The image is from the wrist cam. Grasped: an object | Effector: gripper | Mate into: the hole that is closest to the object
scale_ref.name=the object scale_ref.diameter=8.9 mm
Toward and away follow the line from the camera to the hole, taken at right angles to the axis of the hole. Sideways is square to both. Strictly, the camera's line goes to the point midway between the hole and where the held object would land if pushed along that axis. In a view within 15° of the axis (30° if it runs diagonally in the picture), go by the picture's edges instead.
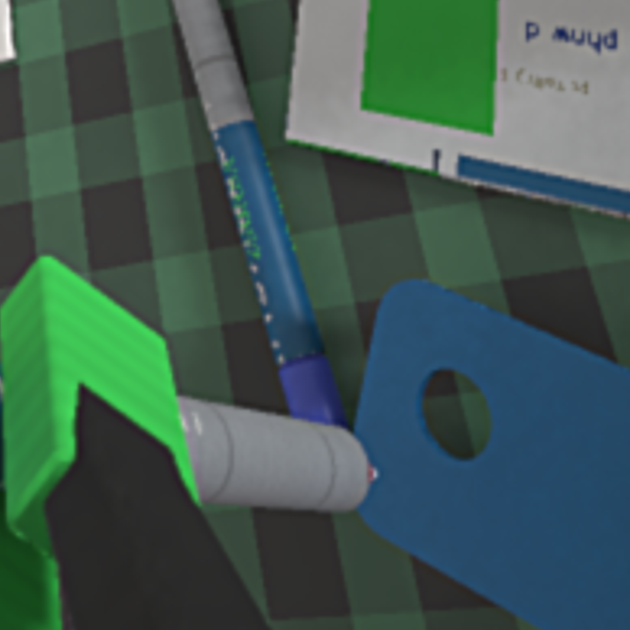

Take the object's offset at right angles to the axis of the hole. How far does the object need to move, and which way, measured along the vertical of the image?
5.2 mm toward the top
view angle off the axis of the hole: 17 deg
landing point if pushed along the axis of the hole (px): [427, 462]

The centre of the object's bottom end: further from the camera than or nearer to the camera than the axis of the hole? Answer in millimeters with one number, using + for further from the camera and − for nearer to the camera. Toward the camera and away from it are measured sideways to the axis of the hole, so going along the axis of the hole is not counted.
5.9

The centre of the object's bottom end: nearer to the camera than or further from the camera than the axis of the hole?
further
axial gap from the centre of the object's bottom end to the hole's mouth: 23.7 mm

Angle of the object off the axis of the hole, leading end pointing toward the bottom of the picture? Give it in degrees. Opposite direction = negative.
5

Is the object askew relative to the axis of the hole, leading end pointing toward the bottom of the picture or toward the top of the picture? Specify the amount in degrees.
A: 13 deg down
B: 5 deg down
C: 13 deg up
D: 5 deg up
B
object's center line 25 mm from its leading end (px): [309, 465]
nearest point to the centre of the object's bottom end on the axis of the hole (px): [401, 420]
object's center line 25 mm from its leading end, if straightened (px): [303, 486]
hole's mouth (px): [453, 414]
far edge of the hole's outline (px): [417, 419]
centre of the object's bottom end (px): [372, 473]
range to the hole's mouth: 25.2 cm

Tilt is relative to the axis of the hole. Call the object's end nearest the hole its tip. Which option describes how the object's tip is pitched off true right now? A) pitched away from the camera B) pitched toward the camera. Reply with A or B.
A

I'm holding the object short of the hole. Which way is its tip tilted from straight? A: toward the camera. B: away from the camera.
B
